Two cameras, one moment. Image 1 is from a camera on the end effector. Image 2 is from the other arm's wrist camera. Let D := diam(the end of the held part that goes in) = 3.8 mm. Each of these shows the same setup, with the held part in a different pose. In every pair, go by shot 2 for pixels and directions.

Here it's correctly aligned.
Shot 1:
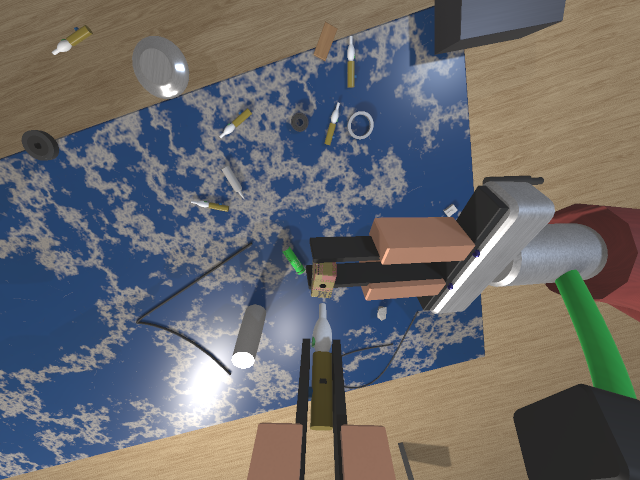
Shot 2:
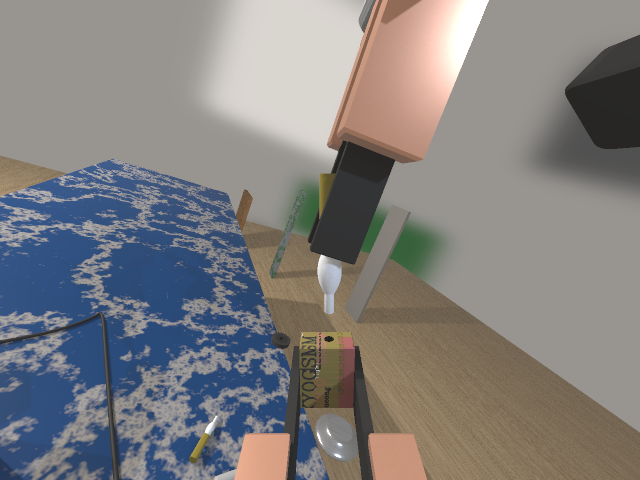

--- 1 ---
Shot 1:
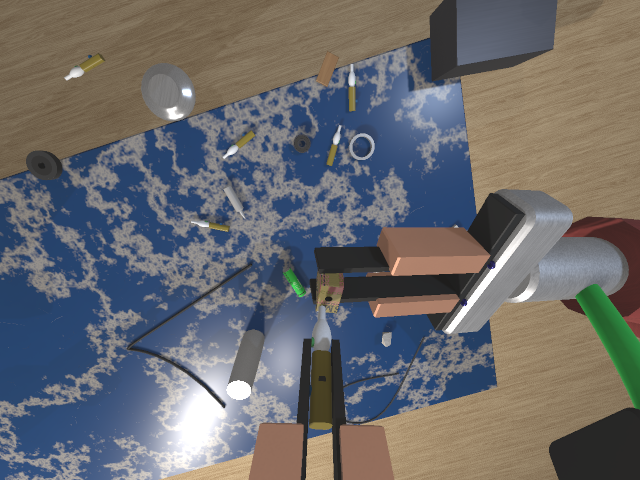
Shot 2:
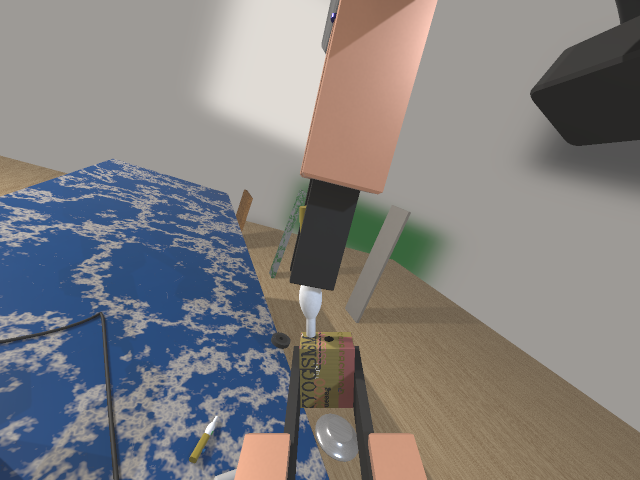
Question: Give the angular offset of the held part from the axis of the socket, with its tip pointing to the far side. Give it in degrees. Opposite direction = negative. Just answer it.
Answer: 0.0
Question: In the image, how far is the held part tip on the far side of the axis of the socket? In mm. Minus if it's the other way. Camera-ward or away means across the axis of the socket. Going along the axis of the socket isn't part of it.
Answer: +2.6
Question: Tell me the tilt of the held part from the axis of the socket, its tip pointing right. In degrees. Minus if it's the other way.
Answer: 0.0
